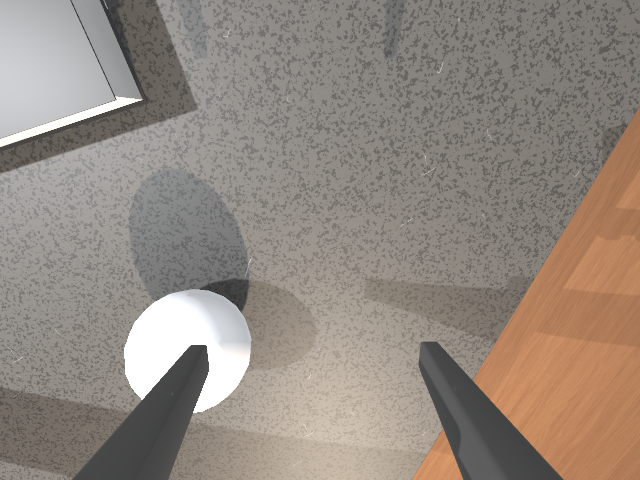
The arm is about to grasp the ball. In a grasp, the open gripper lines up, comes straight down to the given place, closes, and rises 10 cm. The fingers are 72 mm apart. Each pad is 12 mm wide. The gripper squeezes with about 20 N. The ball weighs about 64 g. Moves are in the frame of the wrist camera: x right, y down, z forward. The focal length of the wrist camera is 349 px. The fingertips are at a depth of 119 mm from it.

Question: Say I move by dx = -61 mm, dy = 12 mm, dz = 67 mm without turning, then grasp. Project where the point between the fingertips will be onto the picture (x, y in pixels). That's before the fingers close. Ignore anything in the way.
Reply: (202, 335)

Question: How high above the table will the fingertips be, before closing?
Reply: 18 mm

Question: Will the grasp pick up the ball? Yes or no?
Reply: Yes
